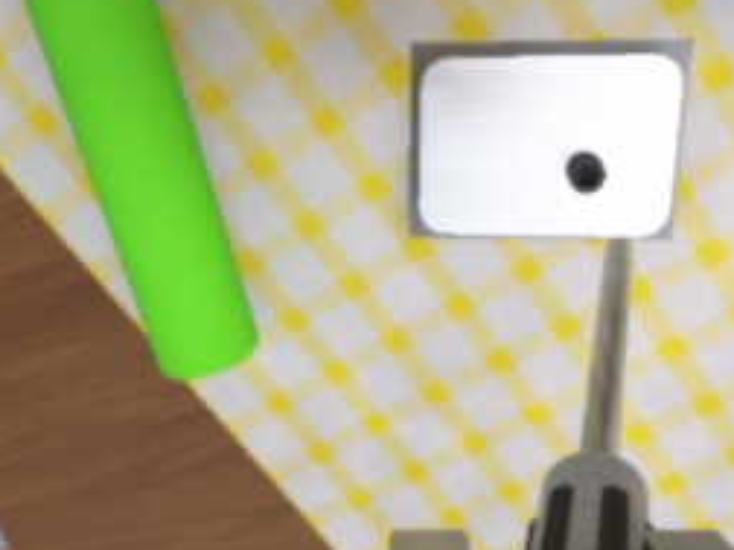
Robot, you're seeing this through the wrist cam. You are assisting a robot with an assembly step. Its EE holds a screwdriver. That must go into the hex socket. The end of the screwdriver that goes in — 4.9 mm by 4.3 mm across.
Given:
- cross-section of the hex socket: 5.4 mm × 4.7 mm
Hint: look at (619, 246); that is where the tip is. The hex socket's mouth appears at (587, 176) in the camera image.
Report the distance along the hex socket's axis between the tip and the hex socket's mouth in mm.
Unclear when looking along the axis: about 48 to 75 mm. A look from the side would help.
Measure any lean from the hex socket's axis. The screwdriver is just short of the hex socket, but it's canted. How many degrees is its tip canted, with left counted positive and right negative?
-8.3°
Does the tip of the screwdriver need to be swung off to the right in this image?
No.
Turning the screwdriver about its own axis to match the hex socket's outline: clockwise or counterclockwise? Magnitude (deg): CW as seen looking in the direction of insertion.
Unclear from this view: probably between 17.0° clockwise and 15.0° counterclockwise. I'd look again from closer, or from another side.
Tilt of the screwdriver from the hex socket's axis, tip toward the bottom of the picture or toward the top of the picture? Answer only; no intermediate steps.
Up
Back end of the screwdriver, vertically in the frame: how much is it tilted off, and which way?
7.0°, down
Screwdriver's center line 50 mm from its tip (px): (605, 384)
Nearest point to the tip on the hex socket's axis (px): (619, 246)
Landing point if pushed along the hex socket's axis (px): (587, 176)
